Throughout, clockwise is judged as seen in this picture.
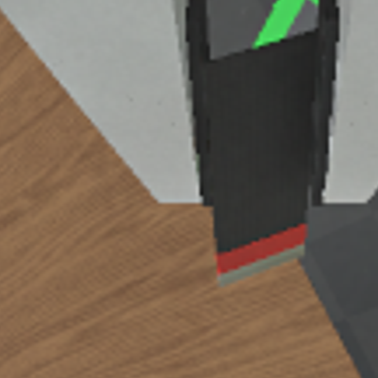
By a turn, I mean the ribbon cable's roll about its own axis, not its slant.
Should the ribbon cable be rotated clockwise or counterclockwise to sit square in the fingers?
clockwise
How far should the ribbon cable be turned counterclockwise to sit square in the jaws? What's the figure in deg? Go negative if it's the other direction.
-24
